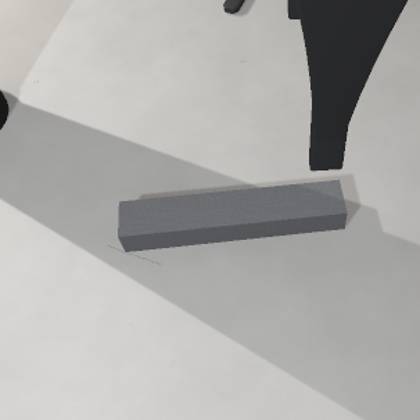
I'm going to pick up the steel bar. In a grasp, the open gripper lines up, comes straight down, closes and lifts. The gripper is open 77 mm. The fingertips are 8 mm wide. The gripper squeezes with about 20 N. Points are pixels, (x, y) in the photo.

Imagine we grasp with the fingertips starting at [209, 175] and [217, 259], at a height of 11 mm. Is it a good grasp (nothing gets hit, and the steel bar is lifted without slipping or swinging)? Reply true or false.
true
